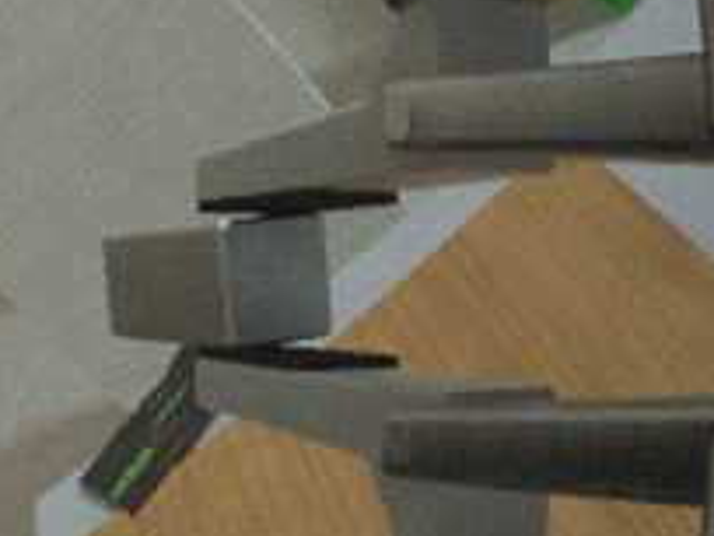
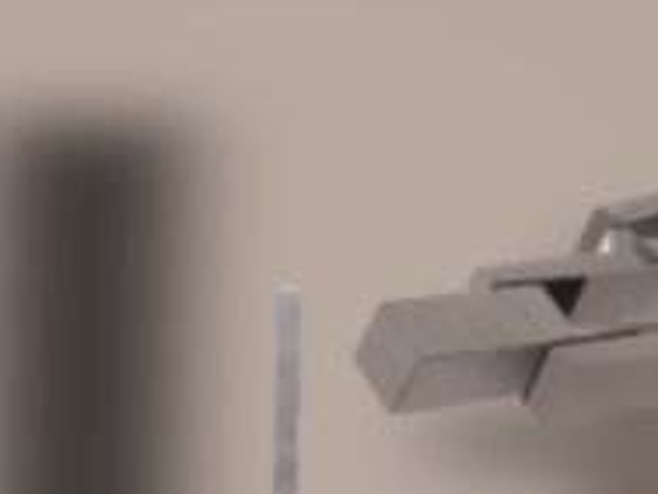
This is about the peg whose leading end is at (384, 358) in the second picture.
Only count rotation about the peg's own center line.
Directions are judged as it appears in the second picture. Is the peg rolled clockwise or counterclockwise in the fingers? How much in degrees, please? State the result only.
clockwise, 6°
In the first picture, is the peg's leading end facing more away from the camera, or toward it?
away
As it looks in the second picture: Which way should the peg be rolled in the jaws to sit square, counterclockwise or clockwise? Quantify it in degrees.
counterclockwise, 6°
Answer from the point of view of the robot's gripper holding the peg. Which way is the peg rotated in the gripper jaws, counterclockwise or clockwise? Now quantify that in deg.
counterclockwise, 6°
